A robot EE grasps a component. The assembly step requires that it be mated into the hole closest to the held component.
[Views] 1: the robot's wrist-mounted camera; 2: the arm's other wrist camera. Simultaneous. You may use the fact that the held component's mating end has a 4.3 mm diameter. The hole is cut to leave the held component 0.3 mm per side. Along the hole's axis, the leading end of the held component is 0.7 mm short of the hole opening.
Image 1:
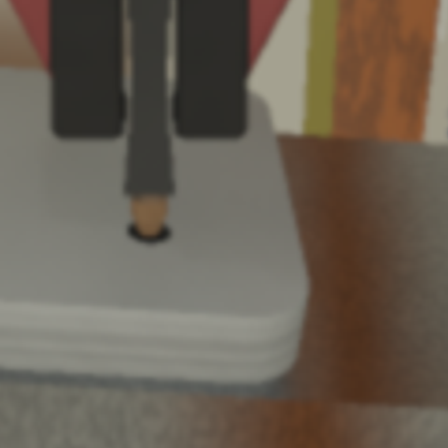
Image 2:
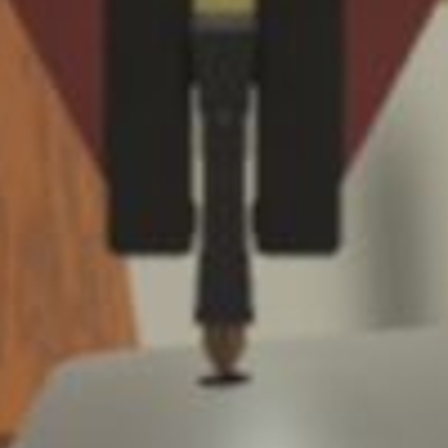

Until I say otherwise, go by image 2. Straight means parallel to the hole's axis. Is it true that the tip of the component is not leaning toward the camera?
Yes
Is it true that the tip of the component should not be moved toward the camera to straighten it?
No
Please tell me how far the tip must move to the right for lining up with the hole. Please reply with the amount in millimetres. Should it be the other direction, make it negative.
0.0
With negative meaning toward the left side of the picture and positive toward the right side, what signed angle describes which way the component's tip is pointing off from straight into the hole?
-4°
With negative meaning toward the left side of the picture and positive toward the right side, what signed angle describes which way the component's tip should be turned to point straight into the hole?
+4°
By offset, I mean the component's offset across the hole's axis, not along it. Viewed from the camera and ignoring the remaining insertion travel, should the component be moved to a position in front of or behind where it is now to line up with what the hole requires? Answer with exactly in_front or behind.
in_front
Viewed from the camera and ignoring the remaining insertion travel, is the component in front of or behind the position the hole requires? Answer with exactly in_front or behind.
behind
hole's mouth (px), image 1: (148, 231)
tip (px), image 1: (149, 232)
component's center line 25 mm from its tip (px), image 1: (149, 13)
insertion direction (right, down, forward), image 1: [-0.08, 0.88, 0.47]
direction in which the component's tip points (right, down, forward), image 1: [0.00, 0.95, 0.33]
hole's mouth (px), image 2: (224, 379)
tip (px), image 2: (224, 369)
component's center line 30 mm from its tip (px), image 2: (224, 48)
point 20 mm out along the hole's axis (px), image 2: (207, 165)
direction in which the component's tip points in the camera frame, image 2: [0.00, 0.95, 0.33]
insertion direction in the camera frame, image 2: [0.08, 0.98, 0.17]
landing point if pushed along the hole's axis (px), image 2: (224, 376)
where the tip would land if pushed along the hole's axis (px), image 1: (148, 237)
